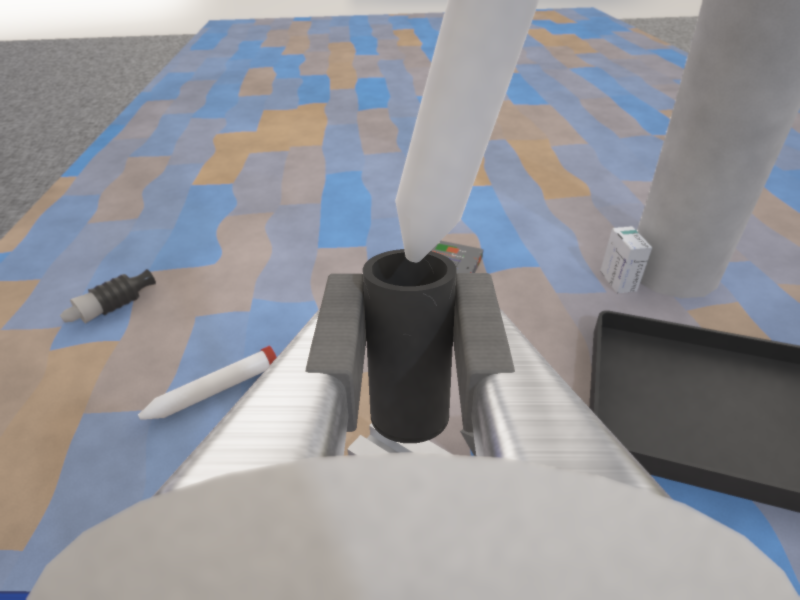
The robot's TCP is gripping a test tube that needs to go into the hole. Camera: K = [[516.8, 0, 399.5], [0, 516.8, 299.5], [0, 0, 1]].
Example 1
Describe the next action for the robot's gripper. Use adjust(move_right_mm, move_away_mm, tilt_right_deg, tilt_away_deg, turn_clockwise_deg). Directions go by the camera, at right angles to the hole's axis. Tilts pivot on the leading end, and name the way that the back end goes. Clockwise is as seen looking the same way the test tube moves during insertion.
adjust(-0.8, 1.6, -14, 8, 0)
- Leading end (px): (413, 257)
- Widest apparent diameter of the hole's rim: 76 px
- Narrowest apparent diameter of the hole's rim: 34 px
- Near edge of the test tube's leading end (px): (413, 262)
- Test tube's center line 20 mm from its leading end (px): (439, 174)
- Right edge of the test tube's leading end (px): (420, 259)
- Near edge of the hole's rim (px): (409, 286)
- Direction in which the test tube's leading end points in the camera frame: [-0.23, 0.76, 0.61]
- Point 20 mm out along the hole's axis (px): (409, 180)
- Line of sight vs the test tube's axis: 57.5°
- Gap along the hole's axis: 3.4 mm
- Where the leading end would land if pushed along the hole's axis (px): (413, 271)
